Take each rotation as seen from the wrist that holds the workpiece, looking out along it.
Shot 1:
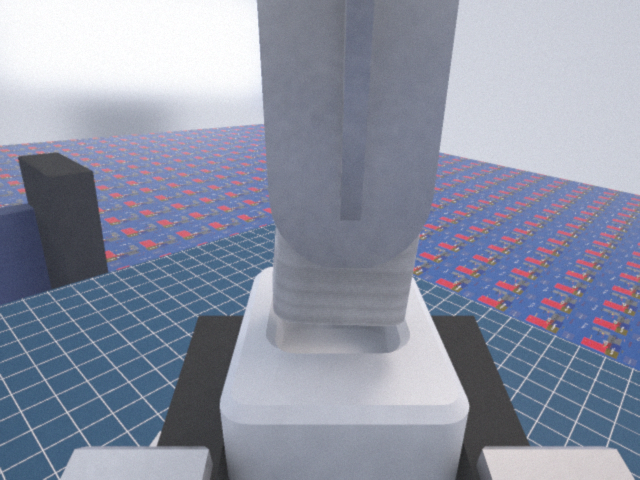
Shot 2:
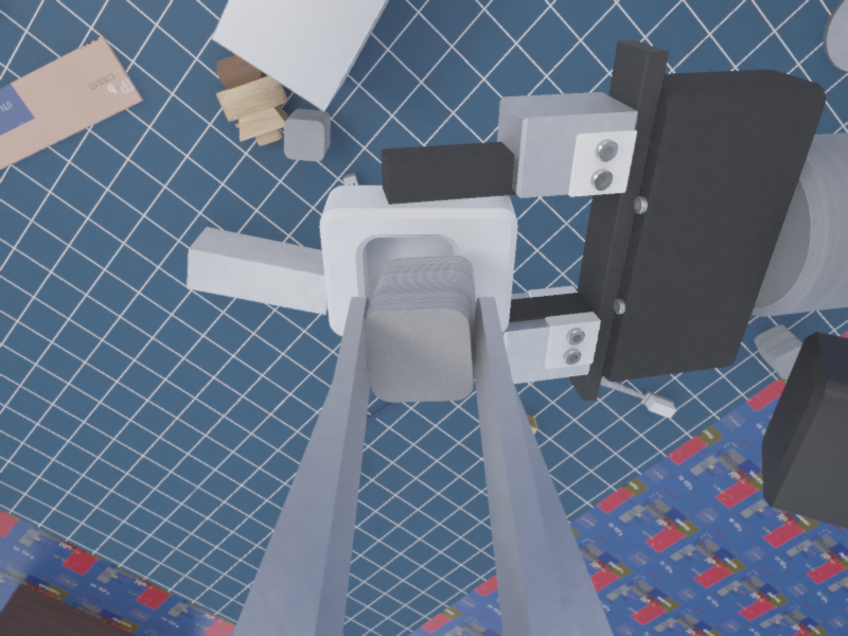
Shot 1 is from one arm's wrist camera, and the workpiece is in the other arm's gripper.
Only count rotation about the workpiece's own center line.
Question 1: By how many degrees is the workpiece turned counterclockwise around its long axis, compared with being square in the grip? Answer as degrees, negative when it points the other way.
6

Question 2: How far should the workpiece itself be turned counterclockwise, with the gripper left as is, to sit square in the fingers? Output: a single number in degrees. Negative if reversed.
-6
